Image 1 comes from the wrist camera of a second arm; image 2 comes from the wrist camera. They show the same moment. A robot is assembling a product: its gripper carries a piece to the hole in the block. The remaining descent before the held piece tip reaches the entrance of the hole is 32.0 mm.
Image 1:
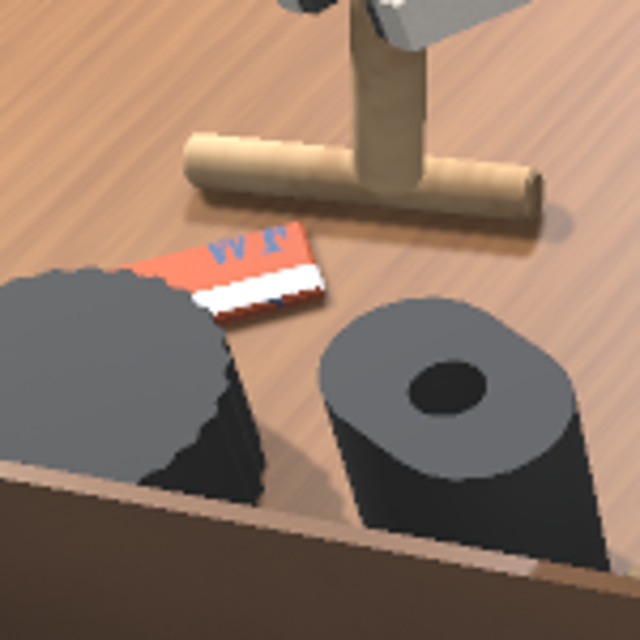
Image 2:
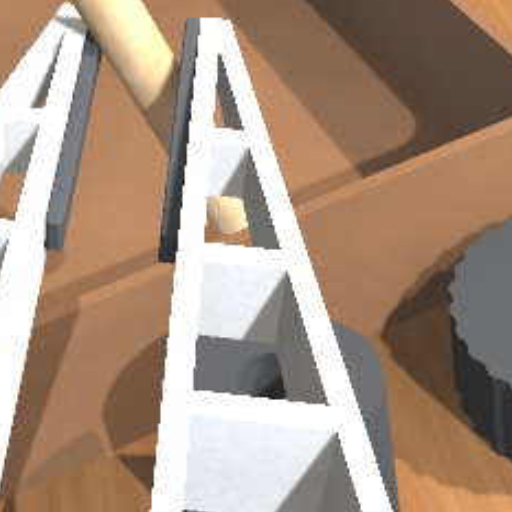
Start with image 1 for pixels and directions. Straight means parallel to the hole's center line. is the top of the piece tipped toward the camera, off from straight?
yes
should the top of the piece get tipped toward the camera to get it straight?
no
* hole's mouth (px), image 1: [447, 388]
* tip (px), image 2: [237, 216]
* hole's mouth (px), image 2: [267, 377]
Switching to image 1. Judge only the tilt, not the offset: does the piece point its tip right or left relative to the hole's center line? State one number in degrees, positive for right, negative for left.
-9
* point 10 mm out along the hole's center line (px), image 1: [431, 323]
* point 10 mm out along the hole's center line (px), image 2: [258, 331]
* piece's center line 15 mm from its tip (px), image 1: [388, 74]
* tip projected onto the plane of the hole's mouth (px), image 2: [266, 375]
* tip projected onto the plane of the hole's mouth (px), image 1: [445, 391]
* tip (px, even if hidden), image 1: [388, 170]
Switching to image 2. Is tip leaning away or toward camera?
toward
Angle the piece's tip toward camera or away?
away
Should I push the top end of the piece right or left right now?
Right
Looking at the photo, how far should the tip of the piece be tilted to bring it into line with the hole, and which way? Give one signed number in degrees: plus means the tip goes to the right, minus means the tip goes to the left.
-17°
